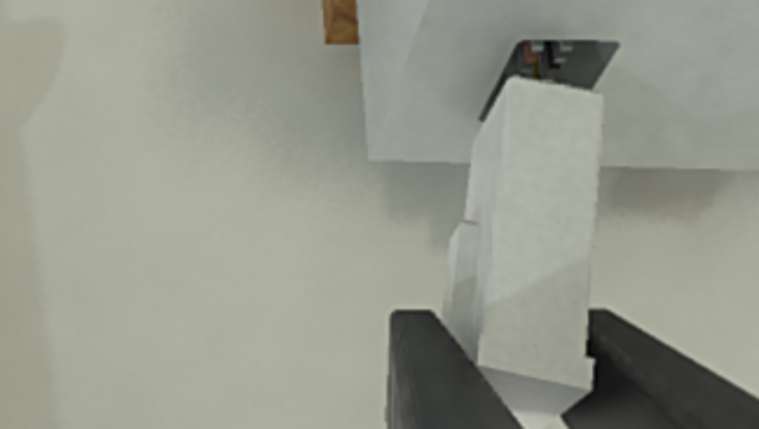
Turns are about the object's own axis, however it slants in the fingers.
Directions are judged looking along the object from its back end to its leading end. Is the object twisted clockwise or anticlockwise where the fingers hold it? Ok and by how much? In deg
6° anticlockwise

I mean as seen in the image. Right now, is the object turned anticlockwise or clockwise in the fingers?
anticlockwise
